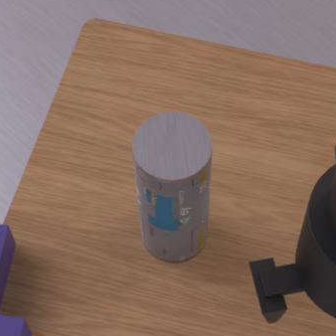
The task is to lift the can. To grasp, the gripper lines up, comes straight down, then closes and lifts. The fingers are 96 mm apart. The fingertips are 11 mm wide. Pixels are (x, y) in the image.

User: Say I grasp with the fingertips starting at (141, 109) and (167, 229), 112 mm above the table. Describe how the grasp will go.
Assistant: It's held firmly, and lifts cleanly.
